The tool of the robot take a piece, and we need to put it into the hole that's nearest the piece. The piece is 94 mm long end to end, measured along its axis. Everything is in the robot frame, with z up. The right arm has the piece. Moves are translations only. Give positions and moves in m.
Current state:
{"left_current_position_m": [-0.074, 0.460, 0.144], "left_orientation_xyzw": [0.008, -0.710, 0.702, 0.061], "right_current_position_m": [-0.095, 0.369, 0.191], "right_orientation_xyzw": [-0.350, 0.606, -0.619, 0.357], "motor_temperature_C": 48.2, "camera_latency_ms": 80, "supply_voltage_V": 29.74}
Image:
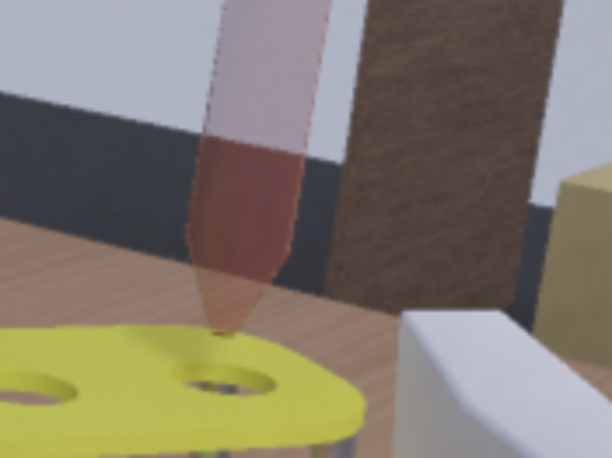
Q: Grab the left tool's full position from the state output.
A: [-0.074, 0.460, 0.144]

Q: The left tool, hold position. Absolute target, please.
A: [-0.074, 0.460, 0.144]
